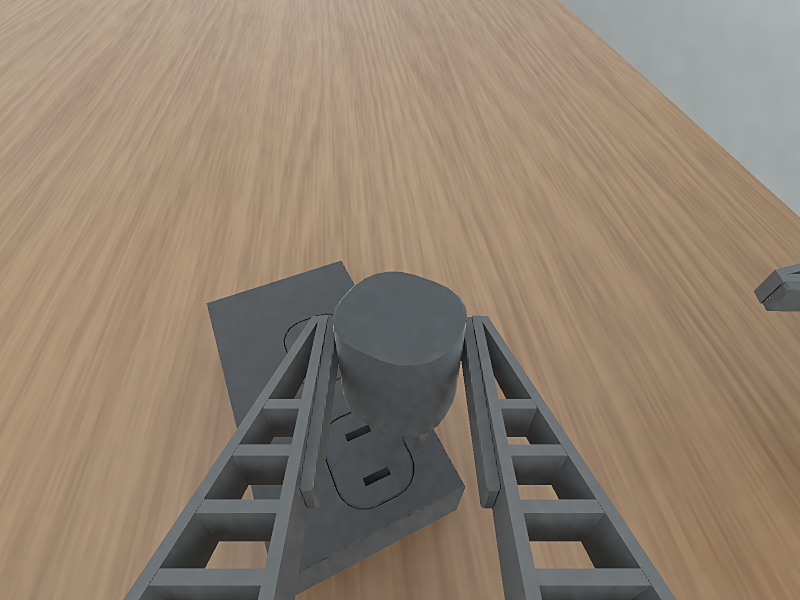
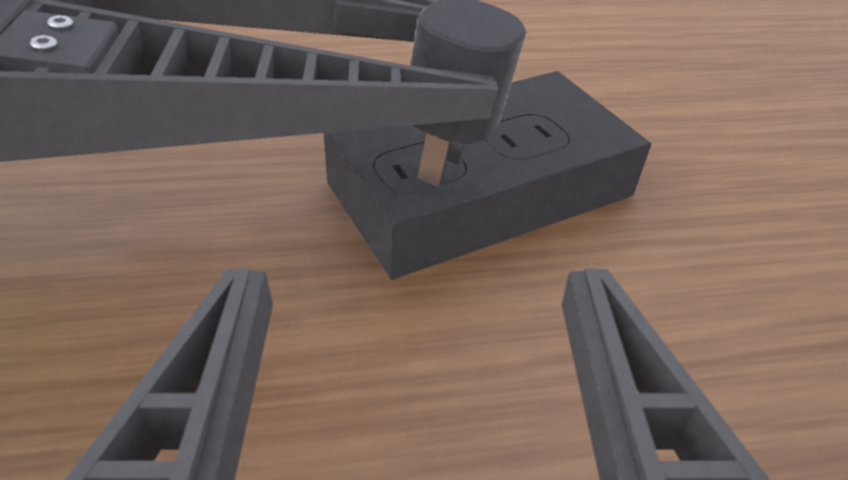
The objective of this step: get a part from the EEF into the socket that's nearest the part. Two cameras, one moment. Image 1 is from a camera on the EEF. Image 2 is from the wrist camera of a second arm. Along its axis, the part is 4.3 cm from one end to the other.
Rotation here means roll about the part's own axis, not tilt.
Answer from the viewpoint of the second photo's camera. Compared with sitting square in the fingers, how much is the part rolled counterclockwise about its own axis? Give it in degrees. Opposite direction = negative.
-29

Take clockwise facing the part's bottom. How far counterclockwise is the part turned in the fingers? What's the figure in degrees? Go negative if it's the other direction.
29
